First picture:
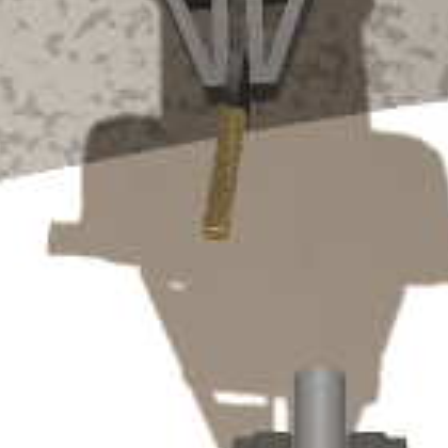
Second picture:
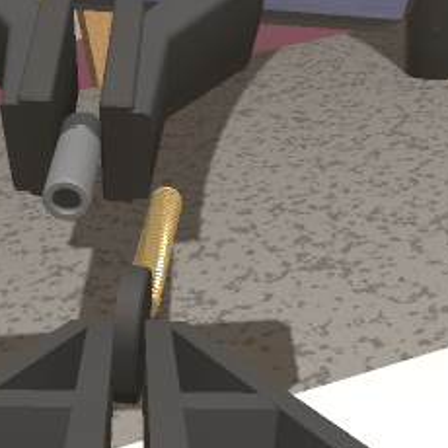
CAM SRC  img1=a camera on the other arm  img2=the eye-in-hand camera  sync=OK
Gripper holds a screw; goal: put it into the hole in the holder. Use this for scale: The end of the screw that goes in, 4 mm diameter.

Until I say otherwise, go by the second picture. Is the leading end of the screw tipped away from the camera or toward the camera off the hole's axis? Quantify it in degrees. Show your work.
If it were straight, the screw would be seen about 32° from end-on
It's seen about 31° from end-on
Its tail end leans 32 - 31 = 1° toward the camera, so its leading end points away from the camera
Final answer: away, 1°
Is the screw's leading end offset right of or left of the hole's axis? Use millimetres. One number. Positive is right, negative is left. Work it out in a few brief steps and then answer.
Leading end at [167, 199], hole at [66, 201]
Gap along the axis ≈ 17.1 mm
Pushed straight in, it lands at [171, 136]
Its miss has a component of 92.7 px right
Scale that way ≈ 6.78 px/mm
Offset = 92.7 / 6.78 = 13.7 mm
Final answer: +13.7
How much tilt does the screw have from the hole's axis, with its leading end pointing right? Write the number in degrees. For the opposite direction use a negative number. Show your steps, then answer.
Leading end at [167, 199]
30 mm back along its center line: [128, 352]
If it were straight, that would be at [155, 361]
The difference has a component of 28.0 px left
At about 10.08 px/mm, that's 28.0 / 10.08 = 2.8 mm
Its tail end leans asin(2.8 / 30) = 5° that way, so its leading end points right
Final answer: +5
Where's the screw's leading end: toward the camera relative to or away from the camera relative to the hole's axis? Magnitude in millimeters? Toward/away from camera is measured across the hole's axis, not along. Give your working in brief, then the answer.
The second picture: leading end at [167, 199], hole at [66, 201]
The first picture: leading end at [214, 234], hole at [319, 373]
Let g be the gap along the axis, d the offset away from the second picture's camera, and s the offset to the right in the second picture
s ≈ 13.7 mm
In the second picture it looks -3.6 mm out along the axis: 0.55 g + 0.83 d - 0.08 s = -3.6
In the first picture it looks 20.5 mm out along the axis: 0.93 g - 0.38 d - 0.05 s = 20.5
Solving: g = 17.0 mm, d = -14.3 mm
Final answer: toward, 14.3 mm
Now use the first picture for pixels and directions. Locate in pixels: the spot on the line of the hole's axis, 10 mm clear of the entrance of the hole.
[319, 314]
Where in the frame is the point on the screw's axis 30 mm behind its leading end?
[241, 76]
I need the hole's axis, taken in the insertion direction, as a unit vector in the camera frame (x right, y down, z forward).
[0.00, 0.93, -0.37]
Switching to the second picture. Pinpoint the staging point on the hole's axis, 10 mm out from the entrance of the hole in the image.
[57, 238]
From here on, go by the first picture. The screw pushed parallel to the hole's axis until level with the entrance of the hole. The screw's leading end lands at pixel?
[209, 340]
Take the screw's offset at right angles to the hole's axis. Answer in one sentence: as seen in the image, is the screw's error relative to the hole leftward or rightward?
Its error is leftward.
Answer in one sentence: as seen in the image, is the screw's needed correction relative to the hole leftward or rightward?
Its needed correction is rightward.
